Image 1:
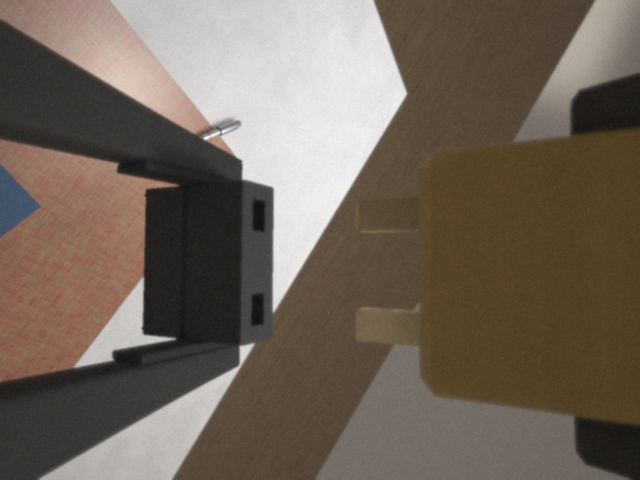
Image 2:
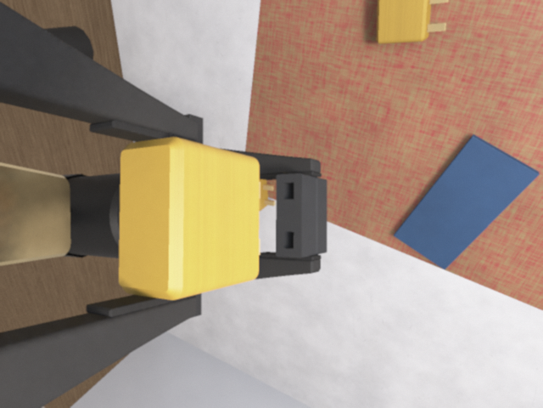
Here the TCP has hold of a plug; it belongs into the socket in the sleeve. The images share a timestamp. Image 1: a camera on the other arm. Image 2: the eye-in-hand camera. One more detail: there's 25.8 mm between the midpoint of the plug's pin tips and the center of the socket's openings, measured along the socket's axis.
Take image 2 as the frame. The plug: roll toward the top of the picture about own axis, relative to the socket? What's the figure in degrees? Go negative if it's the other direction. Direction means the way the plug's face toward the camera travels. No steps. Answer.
0
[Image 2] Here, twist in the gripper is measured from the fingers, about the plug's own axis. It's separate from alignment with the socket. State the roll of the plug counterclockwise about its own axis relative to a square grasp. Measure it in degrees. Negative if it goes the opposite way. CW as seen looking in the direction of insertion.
0
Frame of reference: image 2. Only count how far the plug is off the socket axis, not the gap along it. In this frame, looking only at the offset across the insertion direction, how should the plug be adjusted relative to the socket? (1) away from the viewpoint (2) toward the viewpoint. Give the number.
2
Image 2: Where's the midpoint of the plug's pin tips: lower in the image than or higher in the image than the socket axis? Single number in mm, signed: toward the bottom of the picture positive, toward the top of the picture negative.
1.4
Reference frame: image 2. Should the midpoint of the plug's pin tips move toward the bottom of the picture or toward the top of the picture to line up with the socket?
Up
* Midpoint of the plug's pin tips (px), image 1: [359, 269]
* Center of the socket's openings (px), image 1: [258, 262]
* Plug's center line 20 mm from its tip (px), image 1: [459, 271]
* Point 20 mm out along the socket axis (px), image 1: [335, 263]
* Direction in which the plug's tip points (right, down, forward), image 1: [-0.89, 0.01, 0.46]
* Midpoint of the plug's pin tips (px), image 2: [256, 218]
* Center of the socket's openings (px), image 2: [288, 215]
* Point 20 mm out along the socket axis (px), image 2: [266, 215]
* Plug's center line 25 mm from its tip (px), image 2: [217, 218]
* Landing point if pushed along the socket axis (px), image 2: [286, 218]
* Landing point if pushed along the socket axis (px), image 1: [255, 268]
